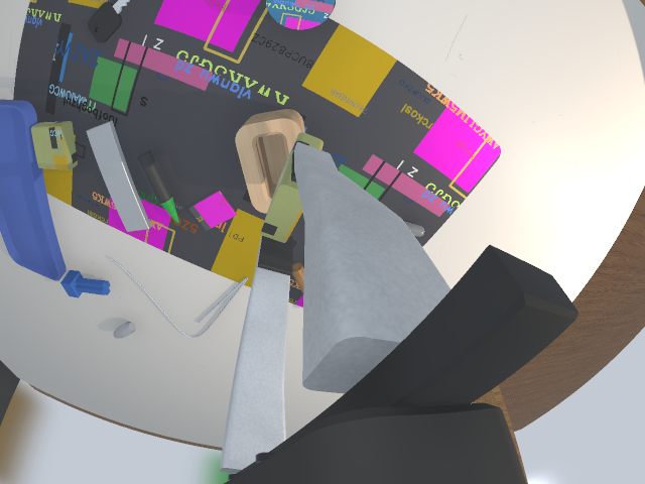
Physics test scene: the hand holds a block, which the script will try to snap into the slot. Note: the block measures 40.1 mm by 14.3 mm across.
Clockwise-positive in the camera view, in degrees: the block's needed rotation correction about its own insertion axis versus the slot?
-30.4°
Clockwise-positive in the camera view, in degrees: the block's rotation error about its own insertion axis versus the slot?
30.4°
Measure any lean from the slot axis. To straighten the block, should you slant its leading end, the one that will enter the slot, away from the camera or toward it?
away
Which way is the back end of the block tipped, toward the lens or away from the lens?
Away from the lens
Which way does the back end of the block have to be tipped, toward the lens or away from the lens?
Toward the lens
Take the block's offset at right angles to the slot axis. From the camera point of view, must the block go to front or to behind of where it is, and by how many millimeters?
To behind, 11.0 mm
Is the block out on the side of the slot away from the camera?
No
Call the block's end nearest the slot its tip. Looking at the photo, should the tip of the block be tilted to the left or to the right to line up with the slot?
To the left.
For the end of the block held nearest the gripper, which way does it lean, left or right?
left
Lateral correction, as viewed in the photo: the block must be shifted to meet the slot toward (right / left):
Left
